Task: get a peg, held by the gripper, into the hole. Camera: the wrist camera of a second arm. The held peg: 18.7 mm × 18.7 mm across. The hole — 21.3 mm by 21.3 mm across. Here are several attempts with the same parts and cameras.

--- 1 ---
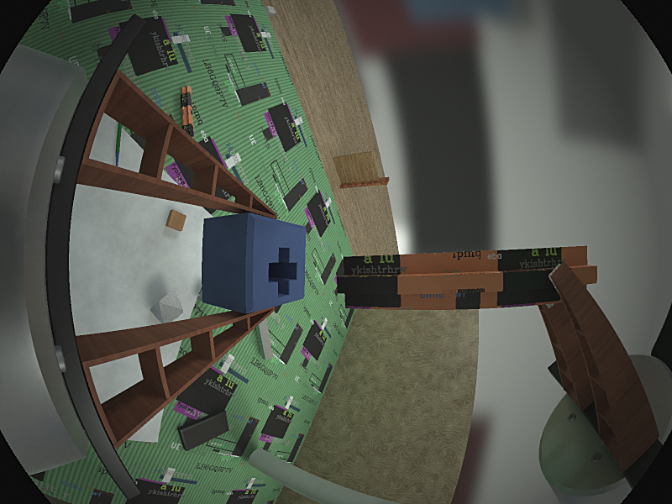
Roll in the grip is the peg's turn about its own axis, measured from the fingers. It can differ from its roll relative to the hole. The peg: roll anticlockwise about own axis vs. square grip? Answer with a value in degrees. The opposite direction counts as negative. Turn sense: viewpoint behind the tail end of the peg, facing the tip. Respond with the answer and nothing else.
0
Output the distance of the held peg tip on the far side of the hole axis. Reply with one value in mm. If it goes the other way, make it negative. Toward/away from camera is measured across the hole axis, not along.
-2.9
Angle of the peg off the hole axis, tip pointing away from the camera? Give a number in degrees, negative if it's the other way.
+1
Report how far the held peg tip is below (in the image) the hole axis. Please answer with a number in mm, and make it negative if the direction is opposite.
+2.2
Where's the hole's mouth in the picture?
(284, 271)

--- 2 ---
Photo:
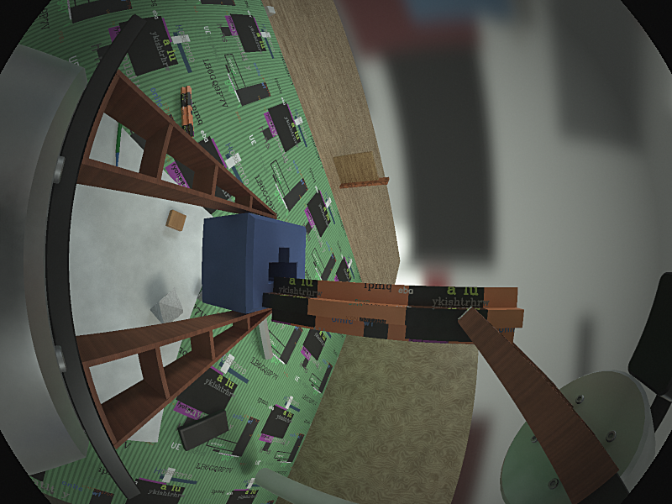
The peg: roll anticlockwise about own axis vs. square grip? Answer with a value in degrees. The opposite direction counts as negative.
-6
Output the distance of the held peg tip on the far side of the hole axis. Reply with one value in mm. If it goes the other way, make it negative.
-4.2
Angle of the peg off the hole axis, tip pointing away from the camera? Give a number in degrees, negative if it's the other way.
-1
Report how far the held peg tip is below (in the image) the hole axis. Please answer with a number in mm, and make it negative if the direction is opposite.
+11.9
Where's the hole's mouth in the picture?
(284, 271)

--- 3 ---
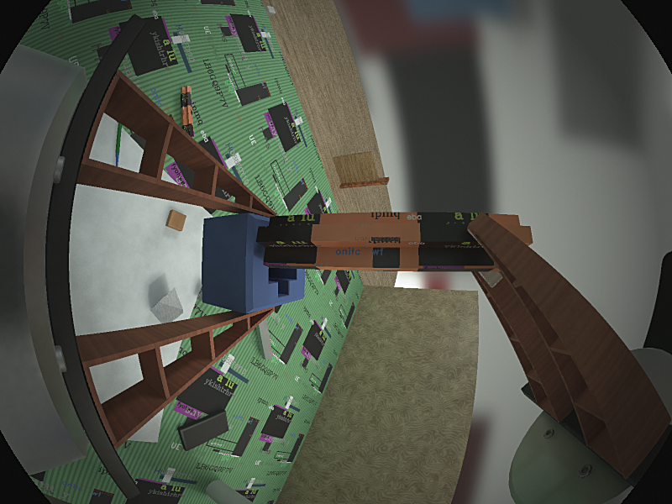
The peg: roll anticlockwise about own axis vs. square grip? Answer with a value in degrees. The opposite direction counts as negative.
0
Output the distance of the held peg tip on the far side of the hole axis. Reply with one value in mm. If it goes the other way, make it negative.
-14.8
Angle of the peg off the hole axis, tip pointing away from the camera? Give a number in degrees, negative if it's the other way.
-8
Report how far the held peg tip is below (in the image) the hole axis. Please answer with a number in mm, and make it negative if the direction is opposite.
-11.9
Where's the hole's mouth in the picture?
(284, 271)

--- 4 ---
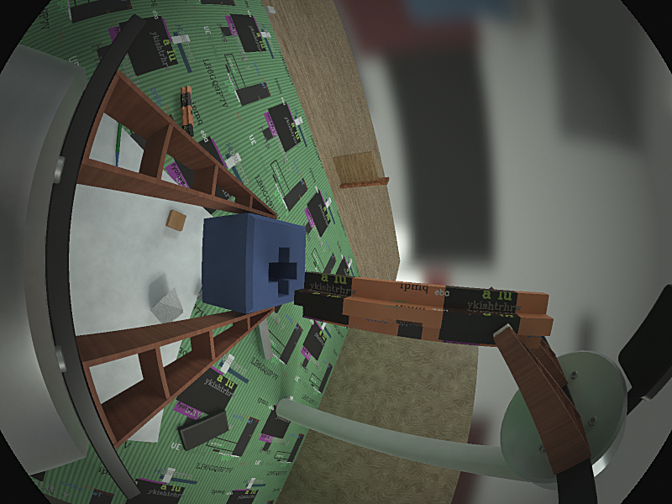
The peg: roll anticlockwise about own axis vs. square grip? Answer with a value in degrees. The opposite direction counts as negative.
-21
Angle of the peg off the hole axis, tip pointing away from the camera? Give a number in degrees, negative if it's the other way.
+2
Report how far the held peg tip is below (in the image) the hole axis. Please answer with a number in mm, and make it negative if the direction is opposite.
+8.6
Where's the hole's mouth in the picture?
(284, 271)

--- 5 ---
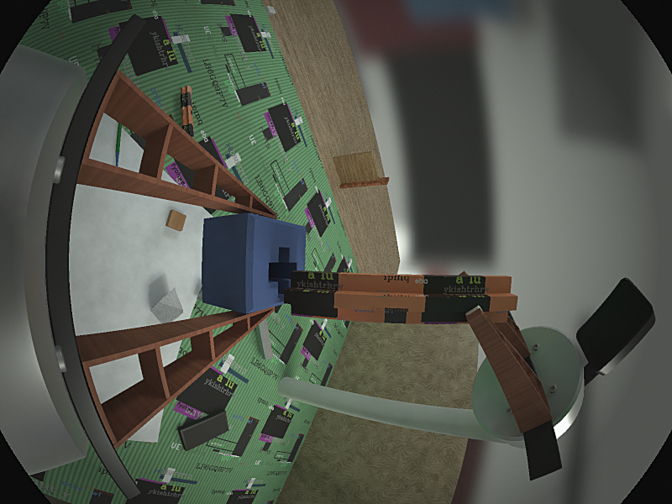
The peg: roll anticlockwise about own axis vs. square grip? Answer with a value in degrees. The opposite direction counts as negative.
-27
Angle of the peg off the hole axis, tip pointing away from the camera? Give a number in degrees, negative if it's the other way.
-10
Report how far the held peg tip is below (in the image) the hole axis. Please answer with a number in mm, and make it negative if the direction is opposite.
+8.5
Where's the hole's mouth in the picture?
(284, 271)

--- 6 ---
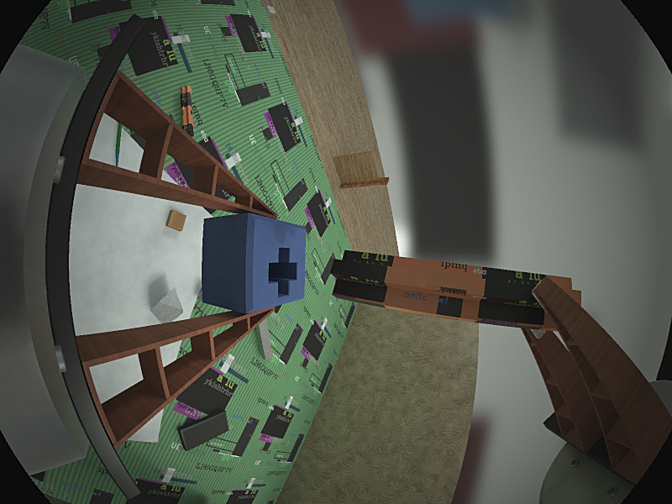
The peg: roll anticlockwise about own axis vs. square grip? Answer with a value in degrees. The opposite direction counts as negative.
-3
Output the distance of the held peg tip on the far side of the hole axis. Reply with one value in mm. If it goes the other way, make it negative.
+2.3
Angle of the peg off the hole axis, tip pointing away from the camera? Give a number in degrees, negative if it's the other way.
+3
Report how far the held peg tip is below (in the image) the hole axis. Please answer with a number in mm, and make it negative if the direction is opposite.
-0.5
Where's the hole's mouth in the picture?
(284, 271)

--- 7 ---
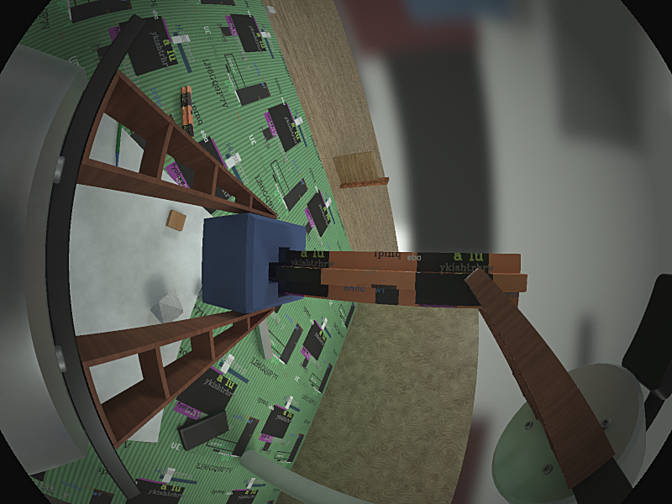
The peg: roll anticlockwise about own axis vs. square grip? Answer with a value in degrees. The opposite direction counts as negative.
0
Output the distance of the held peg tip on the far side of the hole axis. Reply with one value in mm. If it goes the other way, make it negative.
0.0
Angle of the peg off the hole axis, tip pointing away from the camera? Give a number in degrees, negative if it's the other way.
0
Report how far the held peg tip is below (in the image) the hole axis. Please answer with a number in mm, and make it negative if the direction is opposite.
0.0
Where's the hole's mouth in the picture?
(284, 271)
